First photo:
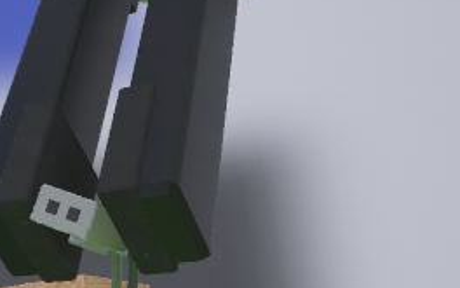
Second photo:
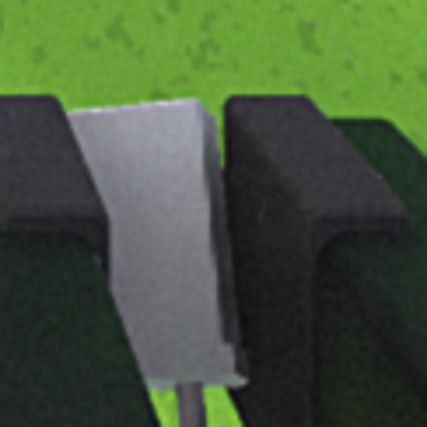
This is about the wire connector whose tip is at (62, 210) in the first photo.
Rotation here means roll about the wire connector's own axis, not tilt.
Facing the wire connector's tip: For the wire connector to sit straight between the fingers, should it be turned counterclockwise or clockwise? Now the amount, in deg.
counterclockwise, 23.6°
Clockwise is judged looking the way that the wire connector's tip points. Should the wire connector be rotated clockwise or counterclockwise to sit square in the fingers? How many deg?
clockwise, 23.6°
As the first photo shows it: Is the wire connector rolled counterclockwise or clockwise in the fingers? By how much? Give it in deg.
clockwise, 23.6°
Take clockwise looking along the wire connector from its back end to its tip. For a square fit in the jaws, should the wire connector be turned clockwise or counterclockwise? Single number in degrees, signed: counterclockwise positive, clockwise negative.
-23.6
